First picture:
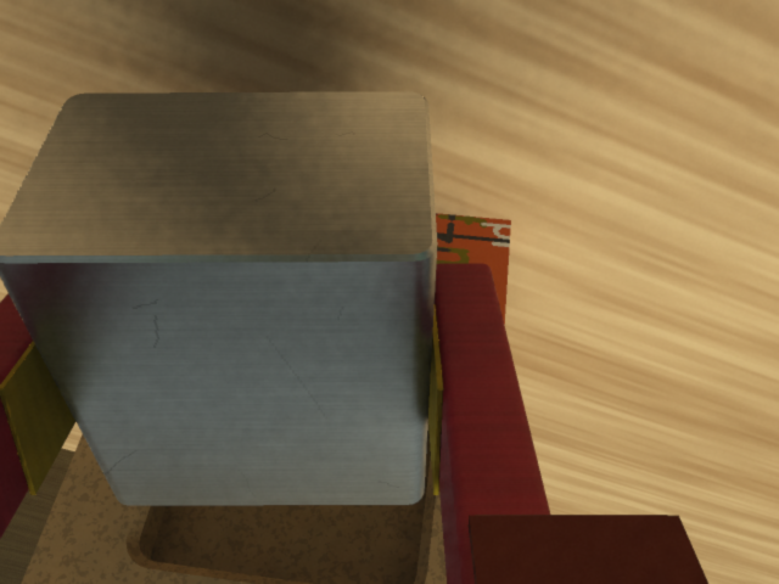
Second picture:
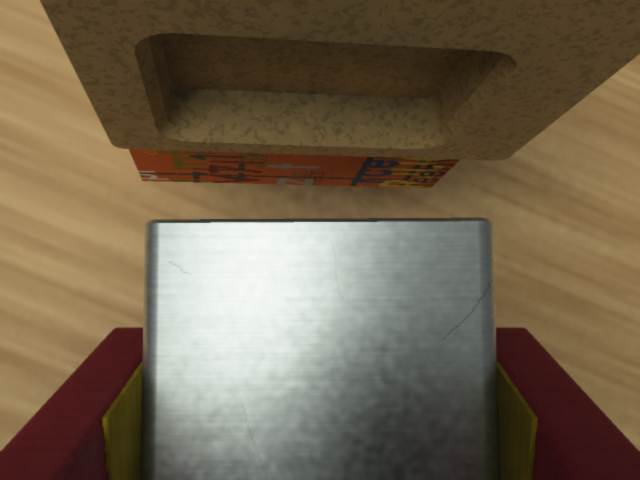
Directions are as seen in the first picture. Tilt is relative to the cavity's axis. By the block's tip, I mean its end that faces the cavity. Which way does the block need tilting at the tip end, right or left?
Right
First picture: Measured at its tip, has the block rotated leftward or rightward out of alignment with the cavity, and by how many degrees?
Leftward, 3°
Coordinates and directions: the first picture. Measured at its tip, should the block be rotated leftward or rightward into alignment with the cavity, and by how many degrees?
Rightward, 3°
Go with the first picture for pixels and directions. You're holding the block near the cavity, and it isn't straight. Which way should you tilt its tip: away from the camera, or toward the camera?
away
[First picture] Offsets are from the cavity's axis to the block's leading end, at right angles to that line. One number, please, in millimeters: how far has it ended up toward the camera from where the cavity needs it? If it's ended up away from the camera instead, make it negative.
-2.0 mm
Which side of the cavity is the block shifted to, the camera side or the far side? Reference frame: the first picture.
The far side, 2.0 mm.
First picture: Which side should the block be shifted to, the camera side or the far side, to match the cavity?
The camera side, 2.0 mm.
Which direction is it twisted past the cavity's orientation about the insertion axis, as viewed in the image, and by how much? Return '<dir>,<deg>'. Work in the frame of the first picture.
counterclockwise,8
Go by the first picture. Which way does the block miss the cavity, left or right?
right
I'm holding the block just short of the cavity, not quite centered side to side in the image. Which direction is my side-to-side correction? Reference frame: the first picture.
Leftward.
